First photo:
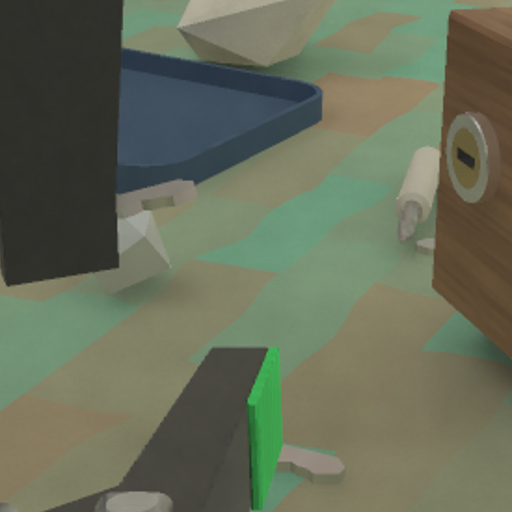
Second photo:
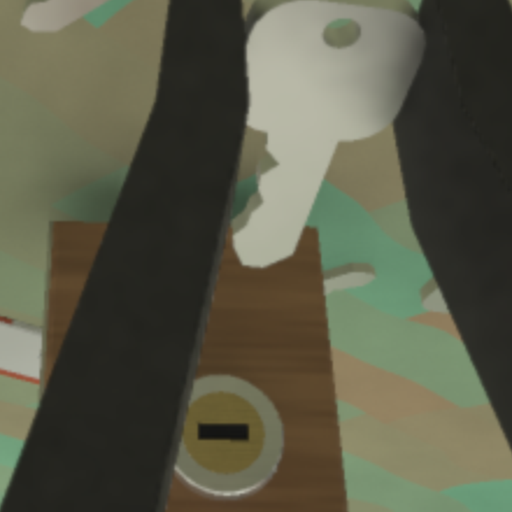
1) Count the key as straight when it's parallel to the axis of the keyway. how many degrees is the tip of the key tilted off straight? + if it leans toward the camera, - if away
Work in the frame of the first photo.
+13°

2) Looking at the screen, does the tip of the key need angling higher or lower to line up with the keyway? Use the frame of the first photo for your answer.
Lower

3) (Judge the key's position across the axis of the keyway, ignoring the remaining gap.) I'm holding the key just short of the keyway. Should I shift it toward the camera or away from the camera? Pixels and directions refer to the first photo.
I should shift it away from the camera.

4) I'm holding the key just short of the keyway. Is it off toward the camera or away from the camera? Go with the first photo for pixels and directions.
It's off toward the camera.

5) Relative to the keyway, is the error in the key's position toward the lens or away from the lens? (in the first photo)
Toward the lens
